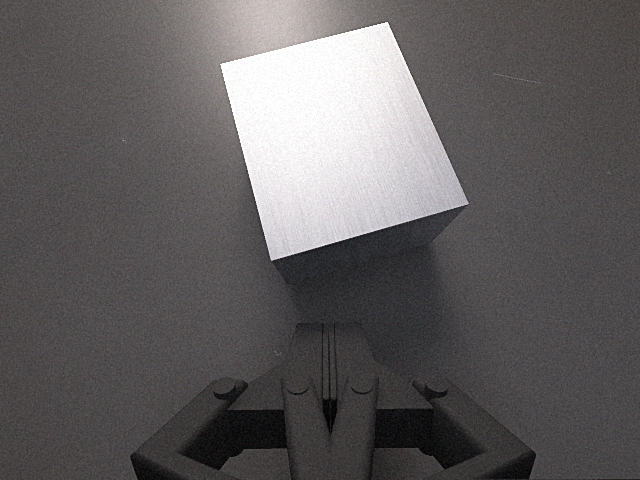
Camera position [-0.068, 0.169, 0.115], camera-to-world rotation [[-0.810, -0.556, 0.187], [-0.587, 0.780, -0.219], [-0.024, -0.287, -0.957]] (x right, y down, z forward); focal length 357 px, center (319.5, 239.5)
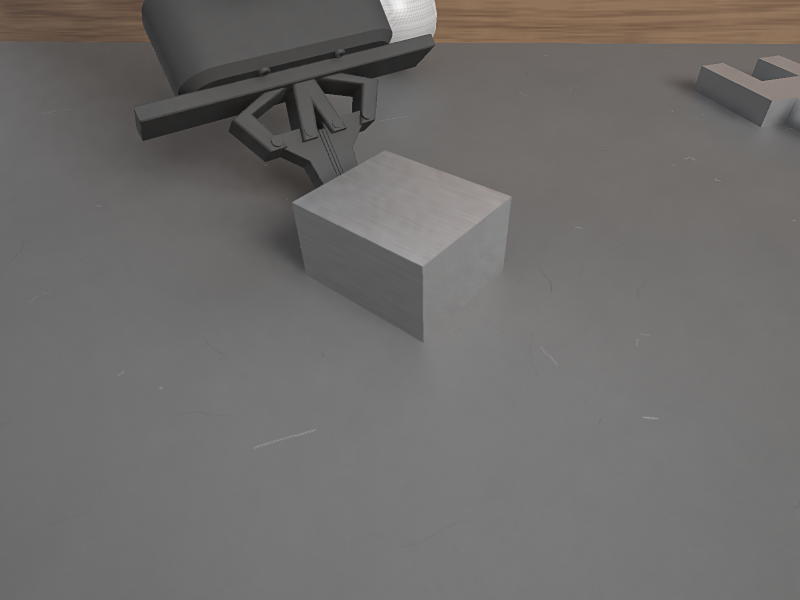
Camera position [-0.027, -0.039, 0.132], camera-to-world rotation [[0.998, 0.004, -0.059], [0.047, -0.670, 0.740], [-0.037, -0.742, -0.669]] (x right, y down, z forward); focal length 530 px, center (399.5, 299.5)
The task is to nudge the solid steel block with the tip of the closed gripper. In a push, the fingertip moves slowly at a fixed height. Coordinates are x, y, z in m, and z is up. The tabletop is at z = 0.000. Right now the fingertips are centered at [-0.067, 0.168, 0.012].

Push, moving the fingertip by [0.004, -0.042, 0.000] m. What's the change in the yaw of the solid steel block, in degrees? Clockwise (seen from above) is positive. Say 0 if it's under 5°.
-18

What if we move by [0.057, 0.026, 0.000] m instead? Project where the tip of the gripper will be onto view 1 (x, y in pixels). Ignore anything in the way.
[117, 294]

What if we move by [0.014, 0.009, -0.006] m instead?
[272, 336]
